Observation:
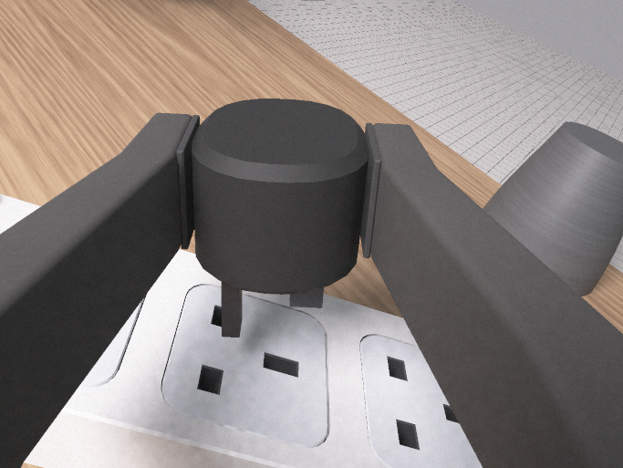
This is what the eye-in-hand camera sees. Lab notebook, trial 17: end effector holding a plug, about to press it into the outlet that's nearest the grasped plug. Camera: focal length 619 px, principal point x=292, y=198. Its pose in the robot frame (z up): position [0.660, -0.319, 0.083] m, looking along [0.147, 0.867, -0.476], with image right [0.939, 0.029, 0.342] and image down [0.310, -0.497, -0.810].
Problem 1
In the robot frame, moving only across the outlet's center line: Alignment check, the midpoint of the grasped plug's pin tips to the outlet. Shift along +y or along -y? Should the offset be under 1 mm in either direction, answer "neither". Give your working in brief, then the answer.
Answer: Move right ≈ 0.5 mm, along [0.98, -0.22, 0.00]
Move farther from the camera ≈ -4.7 mm, along [0.22, 0.98, 0.00]
y: 0.5 × -0.22 + -4.7 × 0.98 = -4.7 mm
=> -y

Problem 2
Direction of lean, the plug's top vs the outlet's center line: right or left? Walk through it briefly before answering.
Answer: Tip at x=275, y=302
30 mm back along its center line: x=279, y=194
If it were straight, that would be at x=319, y=204
The difference has a component of 40.6 px left
At about 4.46 px/mm, that's 40.6 / 4.46 = 9.1 mm
Its top leans asin(9.1 / 30) = 18° that way, so its tip points right
=> left

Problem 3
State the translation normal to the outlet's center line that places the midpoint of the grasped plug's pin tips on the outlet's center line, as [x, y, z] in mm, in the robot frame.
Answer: [-0.5, -4.7, 0.0]

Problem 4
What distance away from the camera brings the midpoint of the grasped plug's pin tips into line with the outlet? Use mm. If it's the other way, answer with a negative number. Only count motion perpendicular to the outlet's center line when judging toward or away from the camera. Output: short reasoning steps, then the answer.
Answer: Tip at x=275, y=302, outlet at x=253, y=356
Gap along the axis ≈ 14.8 mm
Pushed straight in, it lands at x=256, y=344
Its miss has a component of 12.8 px farther from the camera
Scale that way ≈ 2.73 px/mm
Offset = 12.8 / 2.73 = 4.7 mm
=> -4.7

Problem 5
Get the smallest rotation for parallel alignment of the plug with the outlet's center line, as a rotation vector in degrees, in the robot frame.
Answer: [2, 18, 0]

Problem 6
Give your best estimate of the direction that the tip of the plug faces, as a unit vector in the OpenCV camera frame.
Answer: [-0.04, 0.88, 0.47]
